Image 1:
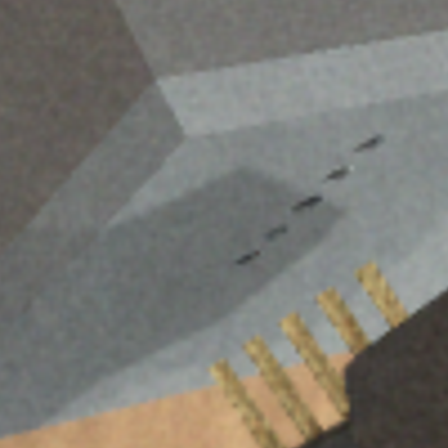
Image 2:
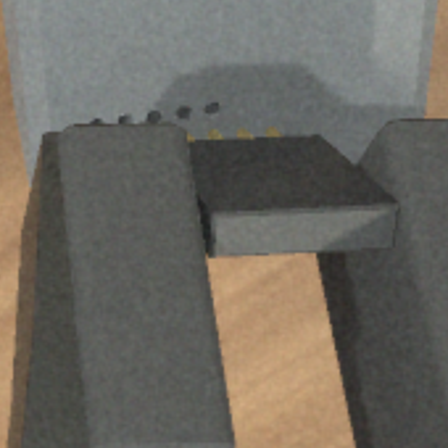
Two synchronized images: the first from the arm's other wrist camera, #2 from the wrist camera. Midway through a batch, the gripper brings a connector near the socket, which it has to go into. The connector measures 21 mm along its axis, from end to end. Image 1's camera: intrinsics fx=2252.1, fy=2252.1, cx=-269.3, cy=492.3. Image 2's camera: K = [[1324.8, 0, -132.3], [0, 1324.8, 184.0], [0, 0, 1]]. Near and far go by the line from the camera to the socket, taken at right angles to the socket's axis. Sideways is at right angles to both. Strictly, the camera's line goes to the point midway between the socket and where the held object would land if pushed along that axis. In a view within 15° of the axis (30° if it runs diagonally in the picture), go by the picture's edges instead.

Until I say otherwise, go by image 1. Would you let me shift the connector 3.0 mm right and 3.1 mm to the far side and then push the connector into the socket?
No. That move goes the wrong way. Swing the connector's tail end 7 degrees left and 15 degrees to the near side, pivoting on its tip. Roll it 9 degrees counterclockwise, as seen from its tail end. Move the connector 3.0 mm right and 3.1 mm to the near side. Then slide it straight in.
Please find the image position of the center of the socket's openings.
(305, 205)
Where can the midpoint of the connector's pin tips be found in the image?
(286, 316)
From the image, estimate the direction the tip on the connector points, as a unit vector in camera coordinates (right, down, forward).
[-0.54, -0.84, 0.07]
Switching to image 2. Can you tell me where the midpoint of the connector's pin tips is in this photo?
(213, 134)
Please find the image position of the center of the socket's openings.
(154, 117)
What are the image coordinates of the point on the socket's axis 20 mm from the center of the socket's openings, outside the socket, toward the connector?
(204, 266)
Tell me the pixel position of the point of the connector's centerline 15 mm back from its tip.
(275, 200)
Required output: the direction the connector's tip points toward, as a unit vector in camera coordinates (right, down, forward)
[-0.07, -0.37, 0.93]
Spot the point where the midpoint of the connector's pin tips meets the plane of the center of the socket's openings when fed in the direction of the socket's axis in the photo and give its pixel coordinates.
(204, 111)
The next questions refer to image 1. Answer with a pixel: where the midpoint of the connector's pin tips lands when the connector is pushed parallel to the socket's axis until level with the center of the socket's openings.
(254, 252)
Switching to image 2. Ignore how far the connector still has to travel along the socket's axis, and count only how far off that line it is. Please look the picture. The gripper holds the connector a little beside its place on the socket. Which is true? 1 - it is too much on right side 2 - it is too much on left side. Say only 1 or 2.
1
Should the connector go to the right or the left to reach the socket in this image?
The left
